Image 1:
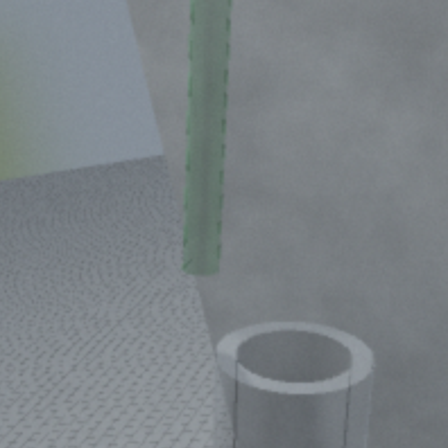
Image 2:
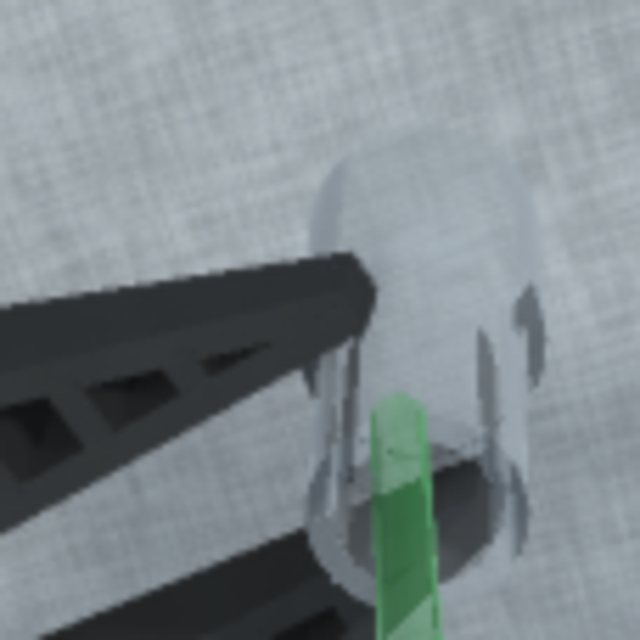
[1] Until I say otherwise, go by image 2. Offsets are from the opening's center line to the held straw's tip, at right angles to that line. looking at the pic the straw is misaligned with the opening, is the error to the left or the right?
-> to the left
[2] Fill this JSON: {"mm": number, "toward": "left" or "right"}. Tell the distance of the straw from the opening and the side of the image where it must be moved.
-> {"mm": 2, "toward": "right"}
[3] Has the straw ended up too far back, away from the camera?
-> No
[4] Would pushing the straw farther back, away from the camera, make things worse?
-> No
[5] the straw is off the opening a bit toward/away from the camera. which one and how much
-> toward, 13 mm
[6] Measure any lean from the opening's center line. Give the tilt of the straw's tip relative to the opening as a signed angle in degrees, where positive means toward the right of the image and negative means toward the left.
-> -2°
